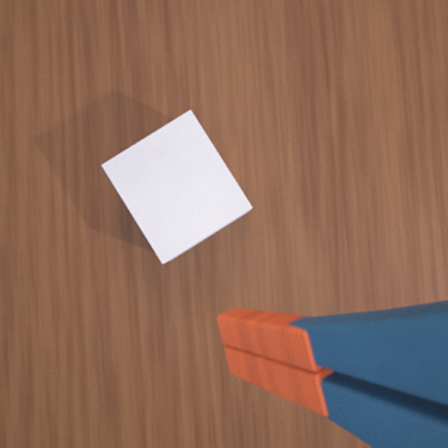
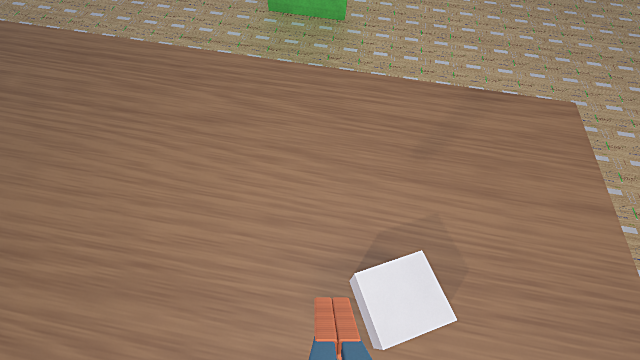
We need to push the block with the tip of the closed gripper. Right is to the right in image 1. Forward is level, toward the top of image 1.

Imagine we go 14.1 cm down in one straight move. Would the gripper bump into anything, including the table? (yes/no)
yes
